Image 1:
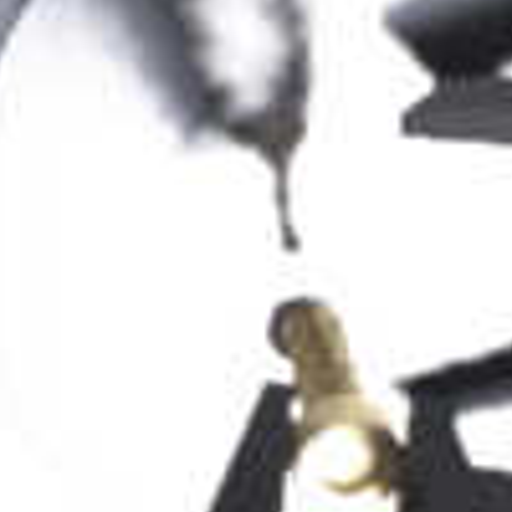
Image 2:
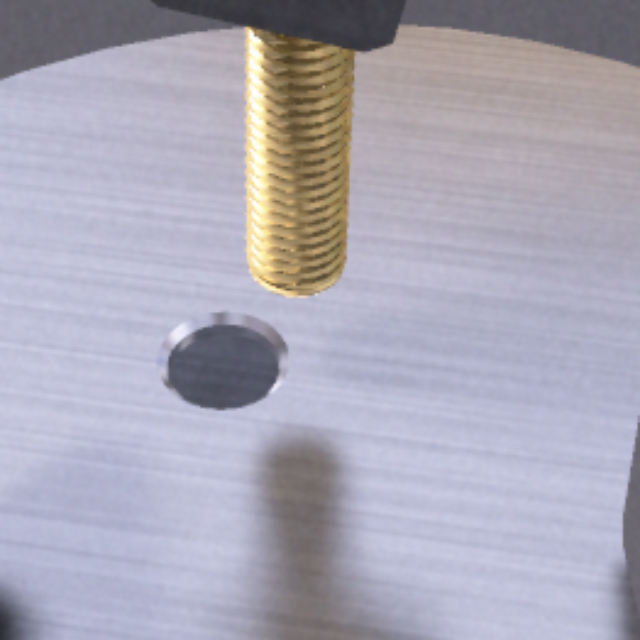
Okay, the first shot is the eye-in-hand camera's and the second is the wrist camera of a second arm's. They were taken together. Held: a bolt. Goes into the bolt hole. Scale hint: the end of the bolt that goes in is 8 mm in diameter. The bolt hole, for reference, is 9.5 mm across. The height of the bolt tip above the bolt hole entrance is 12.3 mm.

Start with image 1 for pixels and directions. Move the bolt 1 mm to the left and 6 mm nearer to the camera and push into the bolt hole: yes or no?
No. That move goes the wrong way. Move the bolt 1 mm to the left and 6 mm further from the camera. Then push it straight in.
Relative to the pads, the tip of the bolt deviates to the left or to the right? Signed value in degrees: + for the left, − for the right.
8.2
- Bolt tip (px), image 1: (312, 328)
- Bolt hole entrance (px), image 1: (302, 329)
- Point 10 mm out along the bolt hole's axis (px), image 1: (307, 363)
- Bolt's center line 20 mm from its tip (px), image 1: (331, 401)
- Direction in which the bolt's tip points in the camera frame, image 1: [-0.11, -0.41, 0.91]
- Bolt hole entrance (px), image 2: (223, 359)
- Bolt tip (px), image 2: (296, 262)
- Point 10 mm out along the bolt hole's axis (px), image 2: (218, 275)
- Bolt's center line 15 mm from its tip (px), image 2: (298, 124)
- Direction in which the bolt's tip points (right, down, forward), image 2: [0.00, 0.71, 0.70]
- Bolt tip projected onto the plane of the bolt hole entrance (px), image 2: (298, 367)
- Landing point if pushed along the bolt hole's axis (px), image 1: (305, 287)
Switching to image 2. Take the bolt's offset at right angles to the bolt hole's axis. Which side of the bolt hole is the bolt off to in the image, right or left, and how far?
Right, 6 mm
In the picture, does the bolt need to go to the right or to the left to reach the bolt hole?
It needs to go to the left.
